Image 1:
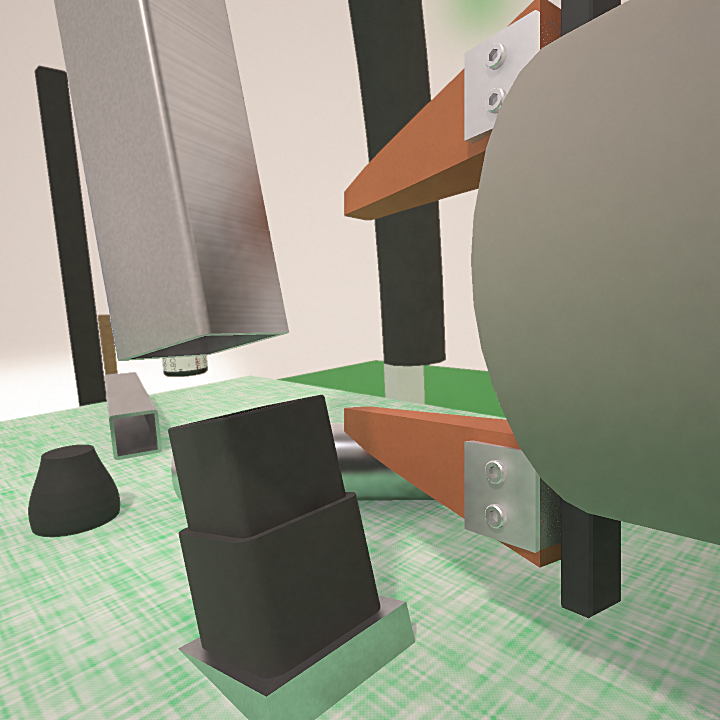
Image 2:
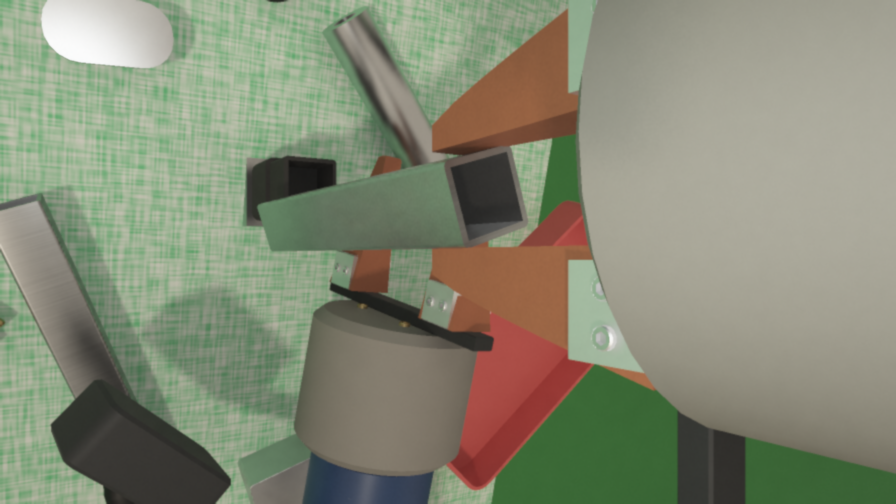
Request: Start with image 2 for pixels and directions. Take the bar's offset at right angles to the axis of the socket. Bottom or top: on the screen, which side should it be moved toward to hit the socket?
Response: top

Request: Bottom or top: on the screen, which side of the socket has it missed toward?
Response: bottom

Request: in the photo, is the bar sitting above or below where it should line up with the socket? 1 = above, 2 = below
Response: 2

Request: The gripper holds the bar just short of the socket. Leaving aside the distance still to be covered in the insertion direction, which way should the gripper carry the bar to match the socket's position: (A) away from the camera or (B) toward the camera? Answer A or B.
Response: A

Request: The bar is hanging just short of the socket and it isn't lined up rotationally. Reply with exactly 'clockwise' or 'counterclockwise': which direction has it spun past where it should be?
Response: counterclockwise

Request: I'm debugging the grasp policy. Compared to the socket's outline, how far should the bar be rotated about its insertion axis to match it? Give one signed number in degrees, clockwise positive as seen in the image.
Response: 17°

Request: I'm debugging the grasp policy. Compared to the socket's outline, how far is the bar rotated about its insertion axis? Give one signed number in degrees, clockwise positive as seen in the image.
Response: -17°

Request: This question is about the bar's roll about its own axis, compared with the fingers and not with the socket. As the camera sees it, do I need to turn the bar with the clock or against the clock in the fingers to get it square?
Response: with

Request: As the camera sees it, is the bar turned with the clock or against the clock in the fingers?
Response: against

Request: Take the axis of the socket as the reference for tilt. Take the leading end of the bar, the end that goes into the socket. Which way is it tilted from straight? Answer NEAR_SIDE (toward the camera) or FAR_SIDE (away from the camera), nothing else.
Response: NEAR_SIDE
